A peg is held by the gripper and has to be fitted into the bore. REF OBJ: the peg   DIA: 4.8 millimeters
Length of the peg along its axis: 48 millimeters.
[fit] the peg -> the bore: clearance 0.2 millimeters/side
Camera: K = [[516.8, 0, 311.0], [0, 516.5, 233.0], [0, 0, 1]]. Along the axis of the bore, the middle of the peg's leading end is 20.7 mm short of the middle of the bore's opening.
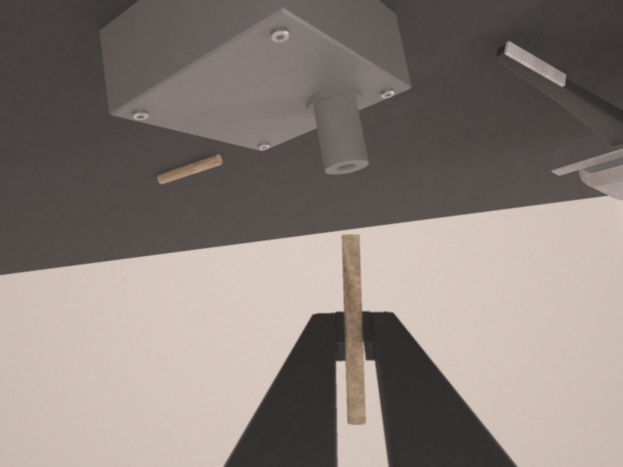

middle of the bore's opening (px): [346, 167]
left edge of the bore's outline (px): [338, 169]
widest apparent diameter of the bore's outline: 18 px
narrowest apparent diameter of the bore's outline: 5 px
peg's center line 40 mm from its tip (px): [355, 390]
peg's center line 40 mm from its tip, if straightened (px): [379, 389]
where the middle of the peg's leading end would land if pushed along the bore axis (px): [336, 160]
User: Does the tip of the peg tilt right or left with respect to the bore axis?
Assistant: right
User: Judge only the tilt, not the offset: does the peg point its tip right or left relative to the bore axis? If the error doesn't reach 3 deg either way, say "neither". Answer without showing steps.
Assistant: right
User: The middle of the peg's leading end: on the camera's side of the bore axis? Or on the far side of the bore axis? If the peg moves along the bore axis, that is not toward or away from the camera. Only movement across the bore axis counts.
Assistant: camera's side
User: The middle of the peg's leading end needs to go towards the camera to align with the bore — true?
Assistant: no
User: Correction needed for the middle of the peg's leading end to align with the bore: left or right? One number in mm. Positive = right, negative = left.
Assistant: 2.4
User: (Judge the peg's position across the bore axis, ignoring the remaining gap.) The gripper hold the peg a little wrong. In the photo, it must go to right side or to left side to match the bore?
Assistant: Right side
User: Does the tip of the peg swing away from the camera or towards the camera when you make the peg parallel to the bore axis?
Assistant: away
